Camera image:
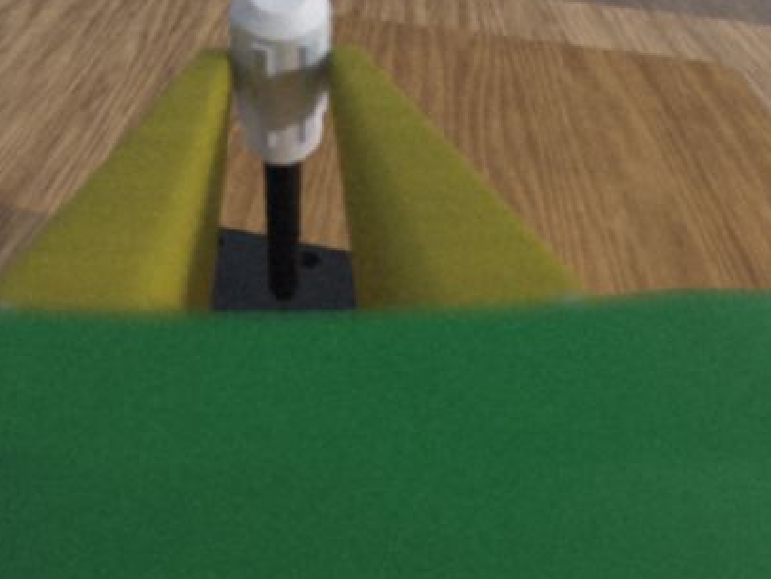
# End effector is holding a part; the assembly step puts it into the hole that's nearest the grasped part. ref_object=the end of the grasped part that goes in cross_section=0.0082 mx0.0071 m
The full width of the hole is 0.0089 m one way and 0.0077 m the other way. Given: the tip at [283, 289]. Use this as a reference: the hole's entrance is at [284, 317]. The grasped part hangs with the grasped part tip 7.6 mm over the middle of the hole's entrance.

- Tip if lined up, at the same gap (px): [287, 296]
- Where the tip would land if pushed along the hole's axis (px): [281, 311]
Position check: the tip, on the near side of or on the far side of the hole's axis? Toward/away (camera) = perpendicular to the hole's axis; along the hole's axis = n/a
Far side
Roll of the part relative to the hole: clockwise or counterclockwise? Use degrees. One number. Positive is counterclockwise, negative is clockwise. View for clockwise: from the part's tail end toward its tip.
15
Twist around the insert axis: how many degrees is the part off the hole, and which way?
15°, counterclockwise
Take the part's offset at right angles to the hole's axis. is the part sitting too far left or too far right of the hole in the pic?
too far left
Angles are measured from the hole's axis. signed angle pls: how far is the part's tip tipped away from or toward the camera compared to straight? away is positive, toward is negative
+30°
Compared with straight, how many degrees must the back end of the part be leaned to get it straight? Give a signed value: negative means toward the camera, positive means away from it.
+30°
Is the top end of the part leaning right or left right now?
Left
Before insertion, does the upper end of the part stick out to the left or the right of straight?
left
